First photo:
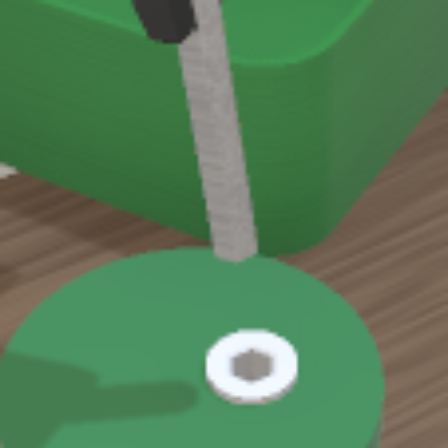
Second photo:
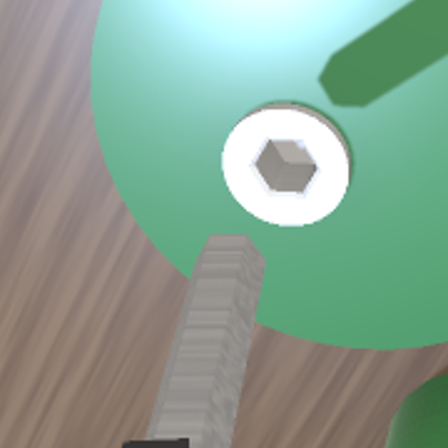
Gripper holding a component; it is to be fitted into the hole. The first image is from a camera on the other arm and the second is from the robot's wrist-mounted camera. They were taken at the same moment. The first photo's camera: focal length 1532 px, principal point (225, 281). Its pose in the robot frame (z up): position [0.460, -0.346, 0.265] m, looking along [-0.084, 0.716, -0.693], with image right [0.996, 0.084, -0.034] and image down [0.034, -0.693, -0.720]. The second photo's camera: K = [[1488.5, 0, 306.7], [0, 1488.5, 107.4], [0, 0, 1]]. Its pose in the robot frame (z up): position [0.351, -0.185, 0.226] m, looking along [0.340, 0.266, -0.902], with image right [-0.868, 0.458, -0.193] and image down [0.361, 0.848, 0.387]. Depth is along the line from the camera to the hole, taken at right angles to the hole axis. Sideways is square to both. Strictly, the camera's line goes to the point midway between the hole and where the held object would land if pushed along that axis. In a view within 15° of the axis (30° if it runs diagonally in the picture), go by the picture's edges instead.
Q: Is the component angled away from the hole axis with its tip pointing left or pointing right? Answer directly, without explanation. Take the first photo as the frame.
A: right
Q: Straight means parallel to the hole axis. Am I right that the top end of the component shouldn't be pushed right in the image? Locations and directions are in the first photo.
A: No
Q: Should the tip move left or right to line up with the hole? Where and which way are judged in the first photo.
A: right
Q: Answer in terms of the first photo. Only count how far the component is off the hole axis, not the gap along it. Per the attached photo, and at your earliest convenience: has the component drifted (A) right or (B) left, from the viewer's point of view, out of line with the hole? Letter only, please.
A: B
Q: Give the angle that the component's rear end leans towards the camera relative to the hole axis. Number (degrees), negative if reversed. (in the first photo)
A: -4.2
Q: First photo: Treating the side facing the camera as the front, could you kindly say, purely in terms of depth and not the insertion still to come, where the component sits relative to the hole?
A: In front of it
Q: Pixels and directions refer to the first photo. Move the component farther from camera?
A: Yes
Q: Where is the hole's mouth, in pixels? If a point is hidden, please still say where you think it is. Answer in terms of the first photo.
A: (251, 363)
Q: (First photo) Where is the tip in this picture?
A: (236, 250)
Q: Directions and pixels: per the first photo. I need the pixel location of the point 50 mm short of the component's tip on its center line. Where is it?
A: (201, 37)
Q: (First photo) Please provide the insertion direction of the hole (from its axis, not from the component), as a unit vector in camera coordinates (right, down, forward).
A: [0.03, 0.72, 0.69]
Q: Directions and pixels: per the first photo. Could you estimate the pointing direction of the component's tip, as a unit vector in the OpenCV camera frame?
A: [0.13, 0.76, 0.63]
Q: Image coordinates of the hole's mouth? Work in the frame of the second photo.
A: (285, 168)
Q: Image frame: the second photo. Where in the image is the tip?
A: (231, 259)
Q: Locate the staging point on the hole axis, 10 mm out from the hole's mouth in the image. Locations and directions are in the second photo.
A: (271, 196)
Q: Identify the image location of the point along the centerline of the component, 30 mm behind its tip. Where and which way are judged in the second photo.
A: (201, 385)
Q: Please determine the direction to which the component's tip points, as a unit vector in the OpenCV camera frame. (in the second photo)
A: [0.07, -0.40, 0.91]
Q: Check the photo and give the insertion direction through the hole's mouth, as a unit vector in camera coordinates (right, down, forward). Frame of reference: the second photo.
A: [0.19, -0.39, 0.90]
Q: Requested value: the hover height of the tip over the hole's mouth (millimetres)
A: 37 mm
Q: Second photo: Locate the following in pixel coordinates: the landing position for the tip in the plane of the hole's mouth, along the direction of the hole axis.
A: (287, 147)
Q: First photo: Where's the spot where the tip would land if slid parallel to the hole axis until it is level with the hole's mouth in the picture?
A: (241, 373)
